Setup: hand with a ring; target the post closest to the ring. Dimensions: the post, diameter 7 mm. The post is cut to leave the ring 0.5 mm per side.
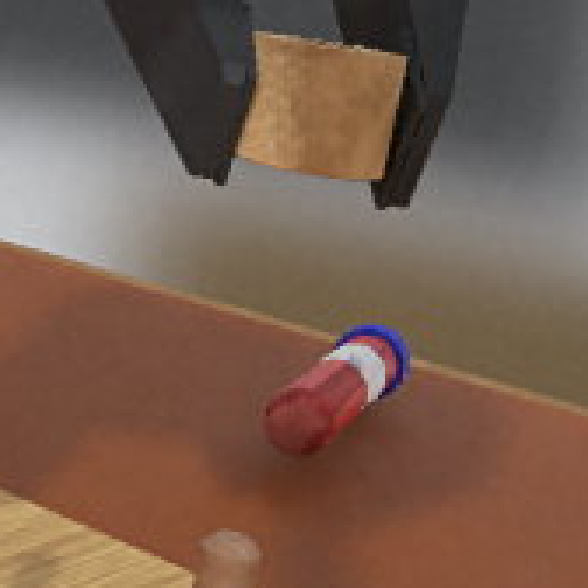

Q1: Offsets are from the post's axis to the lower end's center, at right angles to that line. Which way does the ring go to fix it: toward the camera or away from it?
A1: Toward the camera, 4.1 mm.

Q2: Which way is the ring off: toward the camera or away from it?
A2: Away from the camera, 4.1 mm.
